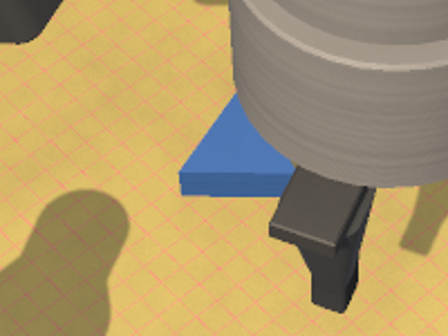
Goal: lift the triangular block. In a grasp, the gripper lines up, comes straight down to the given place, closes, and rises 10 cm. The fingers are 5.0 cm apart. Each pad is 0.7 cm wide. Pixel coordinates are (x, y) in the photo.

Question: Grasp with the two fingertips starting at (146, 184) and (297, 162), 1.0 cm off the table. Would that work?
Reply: Yes.
